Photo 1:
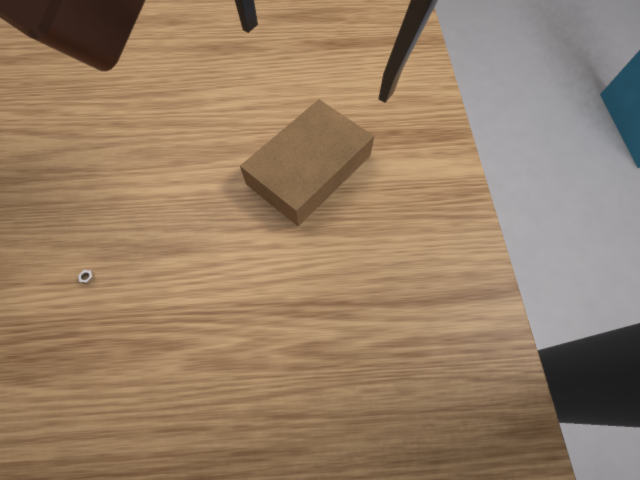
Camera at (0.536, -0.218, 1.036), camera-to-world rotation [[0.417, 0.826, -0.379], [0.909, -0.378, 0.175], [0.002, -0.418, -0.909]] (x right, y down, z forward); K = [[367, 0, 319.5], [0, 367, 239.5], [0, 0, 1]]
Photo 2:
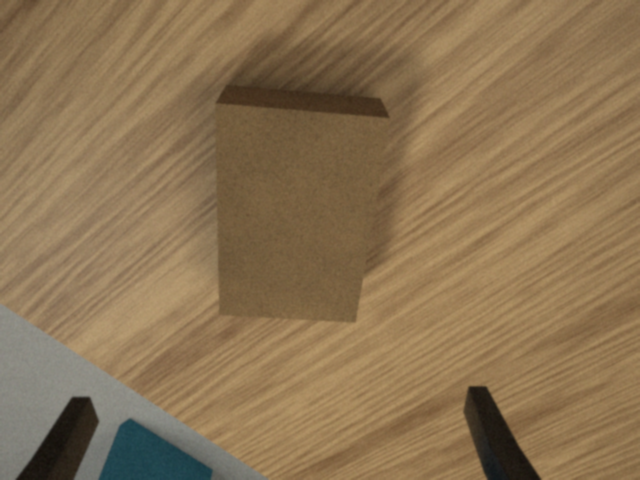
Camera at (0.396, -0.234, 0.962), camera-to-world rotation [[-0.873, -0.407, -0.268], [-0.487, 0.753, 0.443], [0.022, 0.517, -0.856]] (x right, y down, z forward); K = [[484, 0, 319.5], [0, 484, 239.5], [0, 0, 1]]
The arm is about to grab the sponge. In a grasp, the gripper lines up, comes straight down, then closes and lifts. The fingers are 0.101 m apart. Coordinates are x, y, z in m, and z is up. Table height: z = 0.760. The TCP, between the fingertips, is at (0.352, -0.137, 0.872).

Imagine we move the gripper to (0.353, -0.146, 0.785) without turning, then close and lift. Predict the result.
It's held firmly, and lifts cleanly.

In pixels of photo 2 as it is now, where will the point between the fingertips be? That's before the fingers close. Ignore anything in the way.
(298, 220)

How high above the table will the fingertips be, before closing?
0.025 m

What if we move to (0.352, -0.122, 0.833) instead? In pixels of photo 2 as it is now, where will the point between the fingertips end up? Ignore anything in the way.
(267, 339)

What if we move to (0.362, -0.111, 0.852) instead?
(220, 392)
